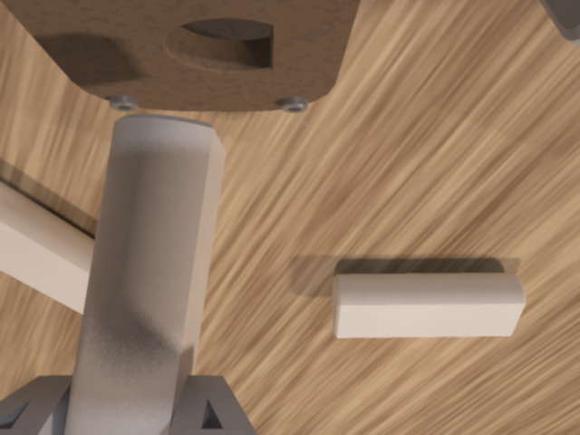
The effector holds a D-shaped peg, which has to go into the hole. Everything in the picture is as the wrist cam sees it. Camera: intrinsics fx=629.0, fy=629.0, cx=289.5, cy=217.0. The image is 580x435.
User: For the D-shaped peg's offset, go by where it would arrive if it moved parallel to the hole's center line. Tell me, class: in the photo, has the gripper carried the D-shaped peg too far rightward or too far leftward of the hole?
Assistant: It has carried it too far leftward.
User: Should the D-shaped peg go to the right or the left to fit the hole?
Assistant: It should go to the right.
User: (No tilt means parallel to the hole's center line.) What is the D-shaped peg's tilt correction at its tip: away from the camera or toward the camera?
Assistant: The tip needs 3° away from the camera.
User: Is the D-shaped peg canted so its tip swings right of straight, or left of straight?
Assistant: Right
